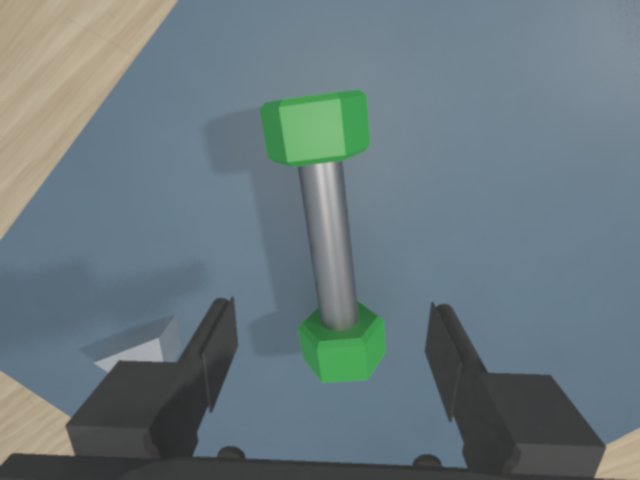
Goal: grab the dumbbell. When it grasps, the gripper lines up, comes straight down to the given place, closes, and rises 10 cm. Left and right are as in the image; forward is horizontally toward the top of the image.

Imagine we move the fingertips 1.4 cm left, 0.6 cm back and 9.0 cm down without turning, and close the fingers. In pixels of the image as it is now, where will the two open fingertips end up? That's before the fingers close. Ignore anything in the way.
(253, 242) and (366, 244)

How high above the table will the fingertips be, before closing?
2.0 cm

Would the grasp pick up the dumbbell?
Yes
